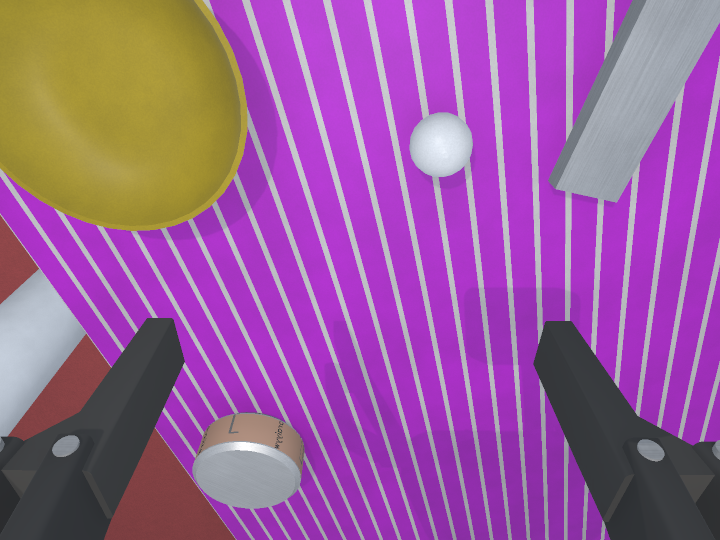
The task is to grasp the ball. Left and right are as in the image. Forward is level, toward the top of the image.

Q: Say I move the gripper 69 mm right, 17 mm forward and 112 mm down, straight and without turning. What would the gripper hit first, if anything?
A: Nothing

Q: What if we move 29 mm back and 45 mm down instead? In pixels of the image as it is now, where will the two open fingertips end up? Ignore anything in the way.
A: [231, 320] and [487, 322]

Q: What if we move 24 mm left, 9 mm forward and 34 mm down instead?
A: [135, 252] and [439, 255]
